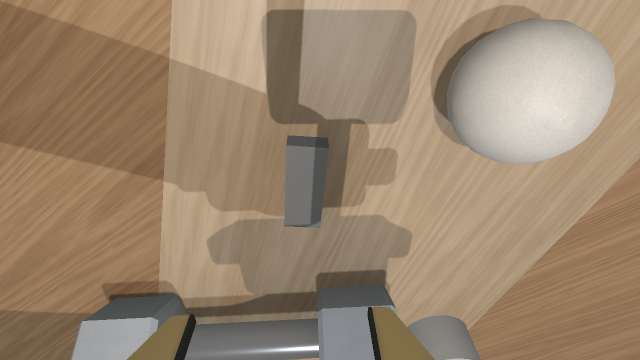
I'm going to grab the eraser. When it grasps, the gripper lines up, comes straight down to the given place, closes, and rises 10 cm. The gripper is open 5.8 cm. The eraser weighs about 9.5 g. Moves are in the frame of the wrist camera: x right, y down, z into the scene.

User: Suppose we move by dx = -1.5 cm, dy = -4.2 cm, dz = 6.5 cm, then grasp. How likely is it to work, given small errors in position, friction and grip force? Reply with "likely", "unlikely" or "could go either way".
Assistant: could go either way

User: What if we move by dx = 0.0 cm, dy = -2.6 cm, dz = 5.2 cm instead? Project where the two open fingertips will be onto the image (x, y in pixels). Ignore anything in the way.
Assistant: (236, 219) and (351, 215)

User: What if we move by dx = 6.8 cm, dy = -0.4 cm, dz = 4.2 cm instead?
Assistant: (375, 270) and (497, 265)
